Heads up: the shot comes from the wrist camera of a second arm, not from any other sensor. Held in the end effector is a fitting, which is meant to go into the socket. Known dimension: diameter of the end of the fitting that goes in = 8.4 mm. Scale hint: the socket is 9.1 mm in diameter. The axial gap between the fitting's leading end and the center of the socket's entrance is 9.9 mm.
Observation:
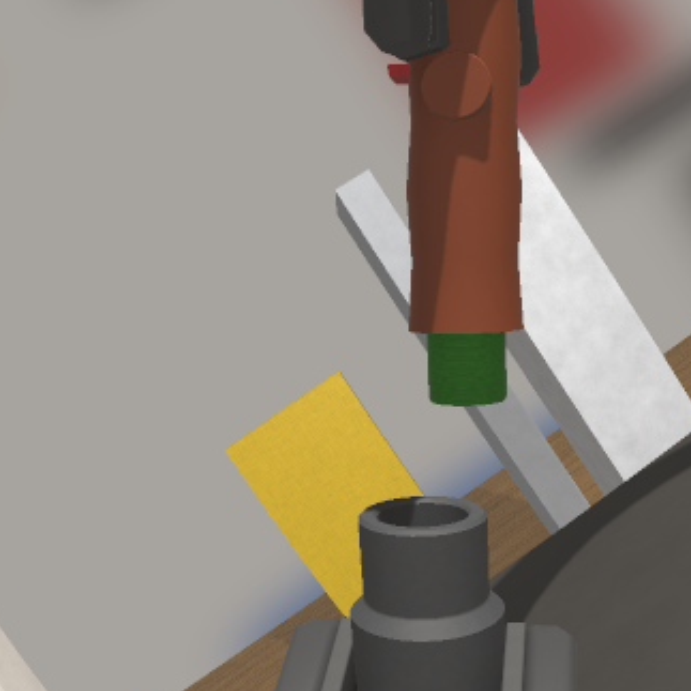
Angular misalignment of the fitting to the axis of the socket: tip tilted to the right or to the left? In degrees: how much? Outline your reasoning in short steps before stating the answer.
Tip at (468, 400)
30 mm back along its center line: (463, 118)
If it were straight, that would be at (466, 117)
The difference has a component of 3.0 px to the left
At about 9.46 px/mm, that's 3.0 / 9.46 = 0.3 mm
Its rear end leans asin(0.3 / 30) = 1° that way, so its tip points to the right
So: 1° right

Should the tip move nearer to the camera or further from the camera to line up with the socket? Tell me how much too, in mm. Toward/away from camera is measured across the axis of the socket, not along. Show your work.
Tip at (468, 400), socket at (422, 512)
Gap along the axis ≈ 9.9 mm
Pushed straight in, it lands at (470, 489)
Its miss has a component of 21.1 px further from the camera
Scale that way ≈ 2.61 px/mm
Offset = 21.1 / 2.61 = 8.1 mm
So: 8.1 mm nearer

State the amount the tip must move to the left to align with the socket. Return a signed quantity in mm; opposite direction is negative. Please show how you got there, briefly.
Tip at (468, 400), socket at (422, 512)
Gap along the axis ≈ 9.9 mm
Pushed straight in, it lands at (470, 489)
Its miss has a component of 48.2 px to the right
Scale that way ≈ 9.6 px/mm
Offset = 48.2 / 9.6 = 5.0 mm
So: 5.0

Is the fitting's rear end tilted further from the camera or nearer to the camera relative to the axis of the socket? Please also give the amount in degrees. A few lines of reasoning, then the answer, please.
Tip at (468, 400)
30 mm back along its center line: (463, 118)
If it were straight, that would be at (466, 117)
The difference has a component of 0.1 px further from the camera
At about 1.71 px/mm, that's 0.1 / 1.71 = 0.1 mm
Its rear end leans asin(0.1 / 30) = 0° that way
So: 0°
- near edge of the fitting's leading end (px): (469, 406)
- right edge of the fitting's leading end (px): (505, 398)
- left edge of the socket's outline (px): (376, 513)
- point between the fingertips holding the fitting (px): (462, 67)
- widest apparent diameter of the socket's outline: 91 px
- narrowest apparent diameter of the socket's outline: 26 px
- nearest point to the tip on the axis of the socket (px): (419, 414)
